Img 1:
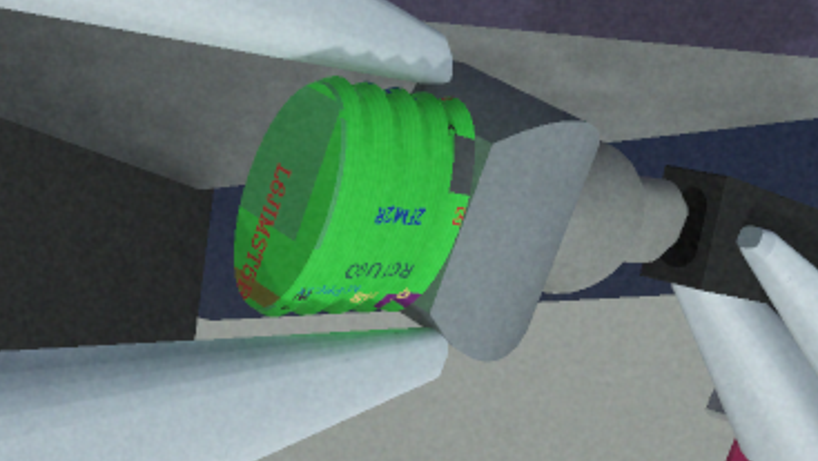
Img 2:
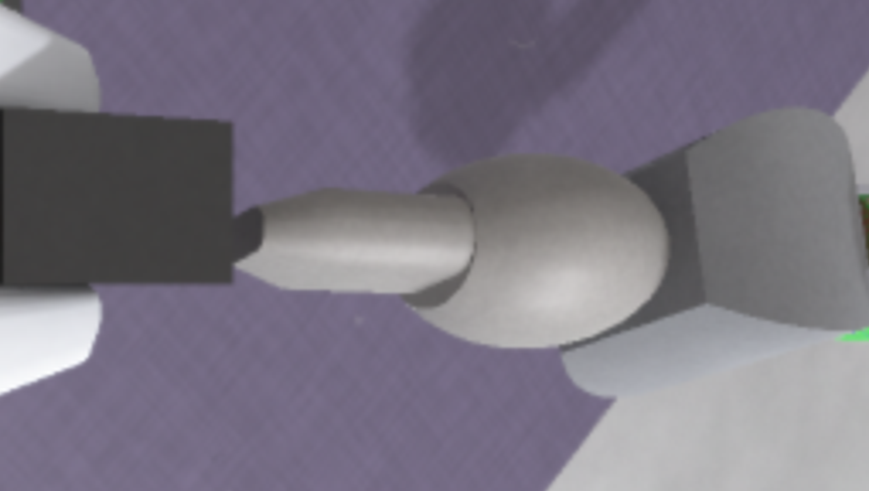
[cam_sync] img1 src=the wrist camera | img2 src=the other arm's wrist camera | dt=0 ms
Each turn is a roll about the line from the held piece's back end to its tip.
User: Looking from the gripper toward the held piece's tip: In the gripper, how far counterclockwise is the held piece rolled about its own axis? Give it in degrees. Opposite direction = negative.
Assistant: -24
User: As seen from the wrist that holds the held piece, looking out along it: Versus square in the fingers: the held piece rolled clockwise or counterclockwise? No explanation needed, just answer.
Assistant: clockwise
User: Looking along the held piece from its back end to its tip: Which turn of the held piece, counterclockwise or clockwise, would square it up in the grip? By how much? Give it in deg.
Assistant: counterclockwise, 24 deg
